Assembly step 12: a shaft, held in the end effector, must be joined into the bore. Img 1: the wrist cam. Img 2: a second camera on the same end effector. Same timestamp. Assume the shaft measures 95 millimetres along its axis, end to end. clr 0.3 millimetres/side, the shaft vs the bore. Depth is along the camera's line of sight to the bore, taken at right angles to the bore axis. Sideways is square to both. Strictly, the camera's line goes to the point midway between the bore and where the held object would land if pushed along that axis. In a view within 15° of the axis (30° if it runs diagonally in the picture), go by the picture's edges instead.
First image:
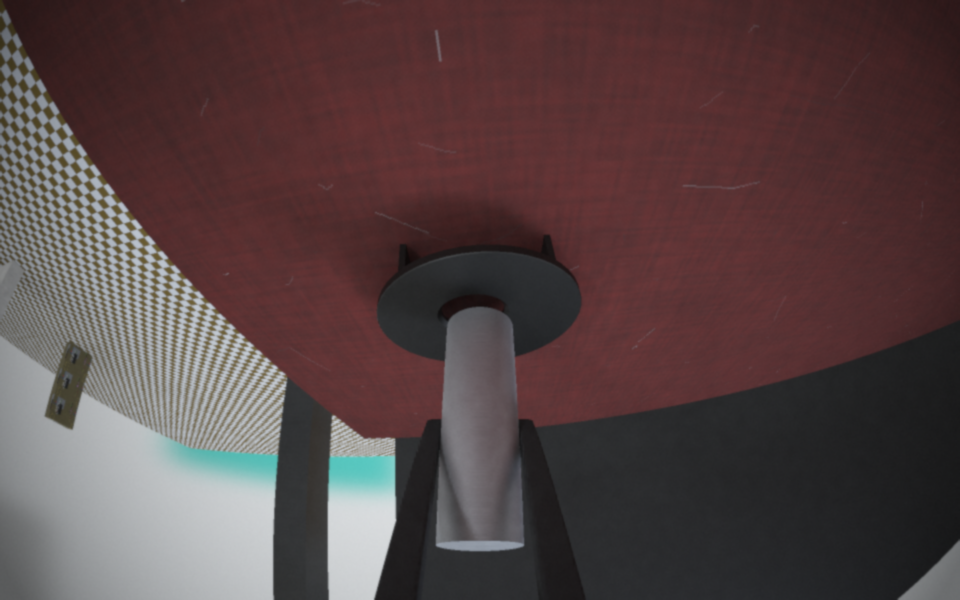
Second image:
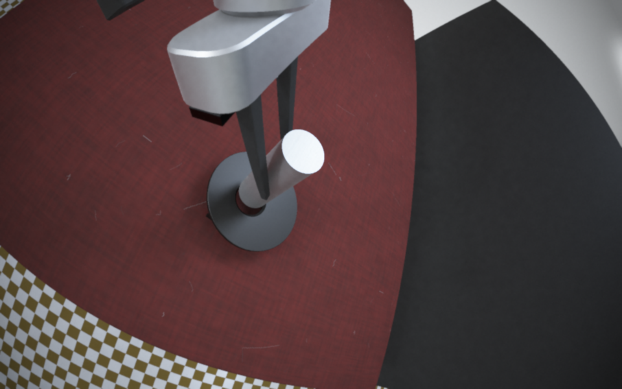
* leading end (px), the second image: (254, 192)
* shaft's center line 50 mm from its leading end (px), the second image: (275, 174)
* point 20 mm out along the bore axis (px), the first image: (476, 352)
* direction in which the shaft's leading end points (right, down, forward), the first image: [0.00, -0.74, 0.67]
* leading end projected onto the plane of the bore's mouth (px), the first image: (478, 310)

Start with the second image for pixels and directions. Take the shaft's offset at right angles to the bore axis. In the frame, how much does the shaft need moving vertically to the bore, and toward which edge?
5 mm, toward the bottom edge

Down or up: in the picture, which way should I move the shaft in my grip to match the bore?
down

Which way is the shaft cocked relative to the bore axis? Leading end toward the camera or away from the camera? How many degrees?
away, 7.8°

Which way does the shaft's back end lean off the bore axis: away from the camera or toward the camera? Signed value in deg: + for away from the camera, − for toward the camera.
-7.8
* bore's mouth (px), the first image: (473, 314)
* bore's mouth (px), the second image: (251, 199)

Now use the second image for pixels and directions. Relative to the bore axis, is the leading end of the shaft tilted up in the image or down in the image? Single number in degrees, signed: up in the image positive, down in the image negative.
-5.4
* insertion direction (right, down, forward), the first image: [-0.07, -0.83, 0.56]
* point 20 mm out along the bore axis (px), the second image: (261, 194)
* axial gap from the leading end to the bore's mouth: 10 mm
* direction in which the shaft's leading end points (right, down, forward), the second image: [-0.51, 0.26, 0.82]
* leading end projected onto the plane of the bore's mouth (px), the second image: (249, 194)
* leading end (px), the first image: (479, 328)
